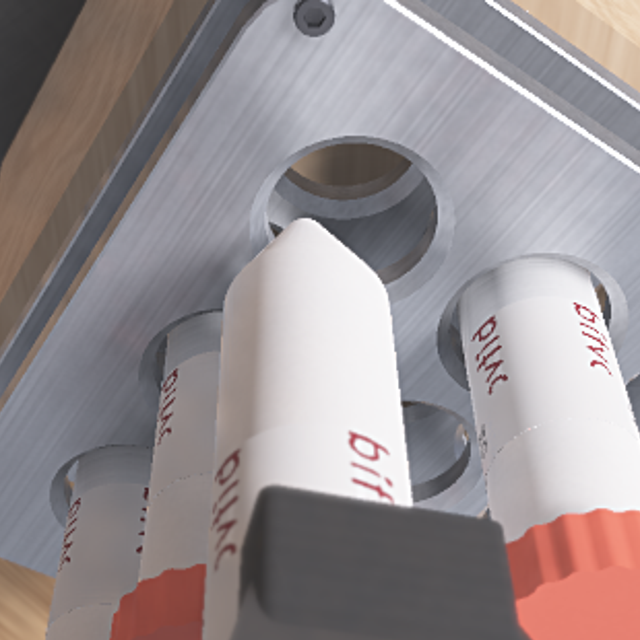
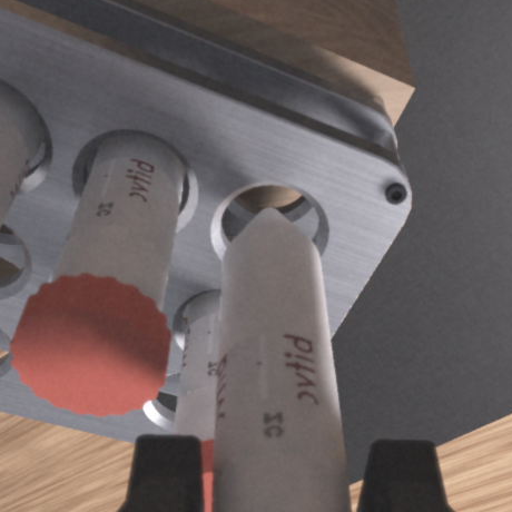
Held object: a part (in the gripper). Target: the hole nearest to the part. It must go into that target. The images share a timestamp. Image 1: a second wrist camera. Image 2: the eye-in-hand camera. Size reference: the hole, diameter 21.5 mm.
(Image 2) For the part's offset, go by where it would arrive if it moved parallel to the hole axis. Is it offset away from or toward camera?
Toward
